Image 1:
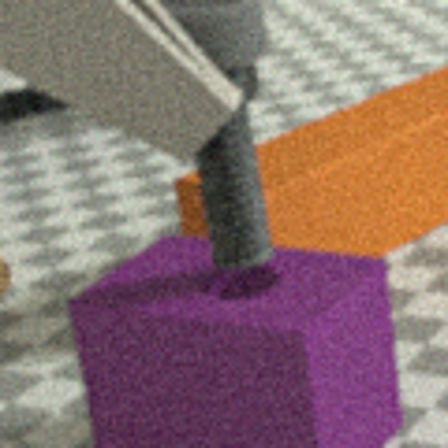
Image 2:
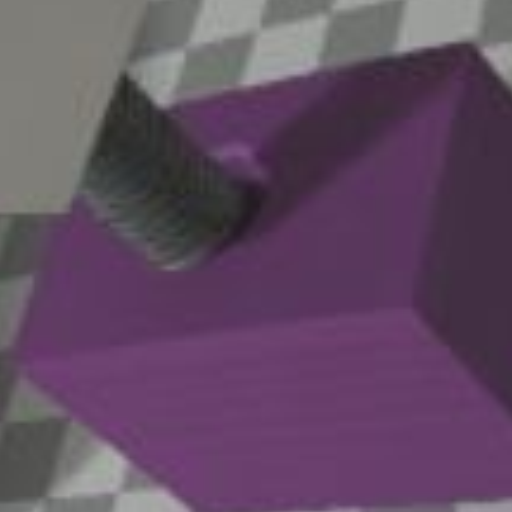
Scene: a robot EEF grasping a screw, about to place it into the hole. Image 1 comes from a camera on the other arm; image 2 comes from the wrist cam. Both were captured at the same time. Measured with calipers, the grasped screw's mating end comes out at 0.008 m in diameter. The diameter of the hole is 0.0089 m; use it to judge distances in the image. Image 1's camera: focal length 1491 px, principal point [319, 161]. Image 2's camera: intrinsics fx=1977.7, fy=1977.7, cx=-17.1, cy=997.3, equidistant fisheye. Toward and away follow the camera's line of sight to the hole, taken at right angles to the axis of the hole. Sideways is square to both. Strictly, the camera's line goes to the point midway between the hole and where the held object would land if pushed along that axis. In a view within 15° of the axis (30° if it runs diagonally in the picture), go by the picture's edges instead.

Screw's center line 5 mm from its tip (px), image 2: [150, 181]
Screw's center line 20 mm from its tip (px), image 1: [216, 104]
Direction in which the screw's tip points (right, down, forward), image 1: [0.15, 0.94, 0.29]
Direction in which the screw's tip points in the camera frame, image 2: [0.62, 0.27, 0.74]

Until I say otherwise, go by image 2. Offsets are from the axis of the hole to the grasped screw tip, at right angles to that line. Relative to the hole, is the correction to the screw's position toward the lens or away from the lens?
Away from the lens
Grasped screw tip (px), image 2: [192, 223]
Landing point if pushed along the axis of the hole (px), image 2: [208, 238]
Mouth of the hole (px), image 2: [207, 204]

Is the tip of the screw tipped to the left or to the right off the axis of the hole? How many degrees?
Left, 1°
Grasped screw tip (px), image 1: [243, 258]
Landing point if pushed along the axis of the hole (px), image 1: [245, 271]
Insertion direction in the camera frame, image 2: [0.65, 0.29, 0.70]

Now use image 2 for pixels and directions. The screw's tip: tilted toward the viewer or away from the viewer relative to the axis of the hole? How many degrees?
Away, 3°
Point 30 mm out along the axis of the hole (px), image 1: [205, 47]
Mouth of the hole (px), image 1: [239, 282]
